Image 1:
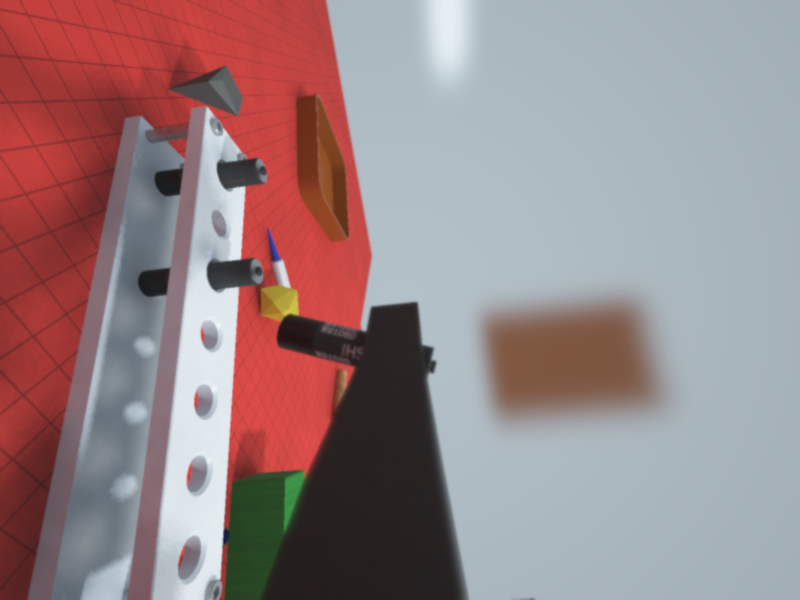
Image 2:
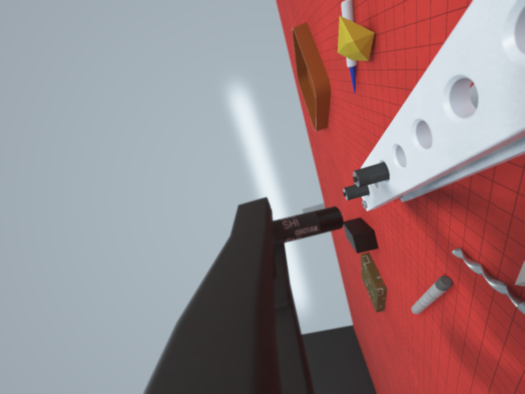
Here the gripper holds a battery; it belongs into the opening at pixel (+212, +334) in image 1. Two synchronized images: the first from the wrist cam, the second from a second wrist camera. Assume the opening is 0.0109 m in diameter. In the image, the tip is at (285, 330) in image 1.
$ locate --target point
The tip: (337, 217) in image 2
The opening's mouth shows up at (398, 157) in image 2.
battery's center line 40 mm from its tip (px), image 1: (416, 362)
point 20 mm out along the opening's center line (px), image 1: (265, 328)
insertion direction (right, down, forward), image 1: [-0.99, 0.11, 0.06]
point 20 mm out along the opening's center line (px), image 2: (356, 169)
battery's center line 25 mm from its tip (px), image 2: (285, 230)
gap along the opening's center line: 36.1 mm
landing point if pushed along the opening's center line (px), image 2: (422, 195)
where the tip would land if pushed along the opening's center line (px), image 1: (169, 342)
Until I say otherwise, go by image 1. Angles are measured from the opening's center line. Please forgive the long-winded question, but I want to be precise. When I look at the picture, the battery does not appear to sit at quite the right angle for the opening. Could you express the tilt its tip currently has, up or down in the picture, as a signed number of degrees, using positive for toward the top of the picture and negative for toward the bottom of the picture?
+18°
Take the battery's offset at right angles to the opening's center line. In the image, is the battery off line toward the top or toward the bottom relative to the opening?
Toward the bottom
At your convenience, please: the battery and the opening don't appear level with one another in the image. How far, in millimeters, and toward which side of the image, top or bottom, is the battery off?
Toward the bottom, 1.3 mm
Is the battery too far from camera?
No
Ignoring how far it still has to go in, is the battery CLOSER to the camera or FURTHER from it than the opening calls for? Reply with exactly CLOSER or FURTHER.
CLOSER
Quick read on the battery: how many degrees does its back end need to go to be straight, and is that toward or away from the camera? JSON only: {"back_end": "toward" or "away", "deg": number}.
{"back_end": "away", "deg": 5}
